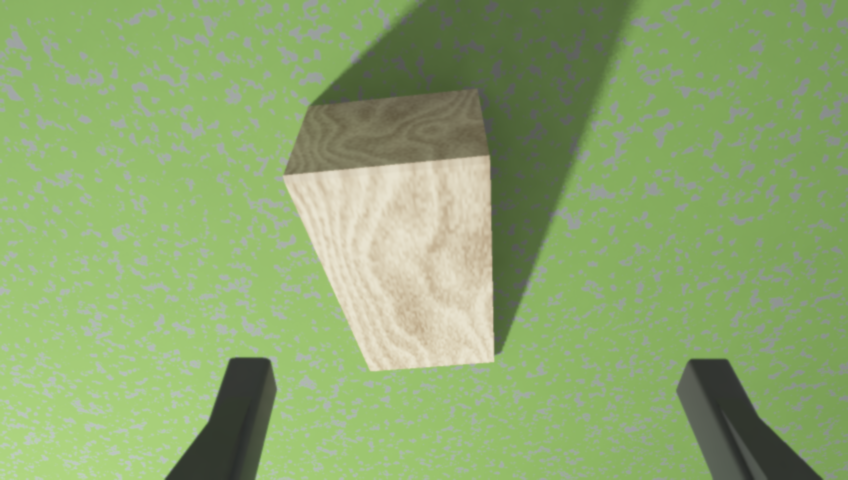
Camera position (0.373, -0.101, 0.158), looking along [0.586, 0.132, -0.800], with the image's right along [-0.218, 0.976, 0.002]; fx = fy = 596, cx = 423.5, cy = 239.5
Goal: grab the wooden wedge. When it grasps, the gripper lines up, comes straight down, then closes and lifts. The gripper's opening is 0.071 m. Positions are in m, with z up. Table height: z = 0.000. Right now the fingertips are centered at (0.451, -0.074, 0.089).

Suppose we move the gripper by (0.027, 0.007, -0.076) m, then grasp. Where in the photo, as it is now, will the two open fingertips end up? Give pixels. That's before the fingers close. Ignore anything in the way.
(341, 239) and (573, 240)

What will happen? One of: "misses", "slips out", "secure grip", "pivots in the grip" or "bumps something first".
bumps something first
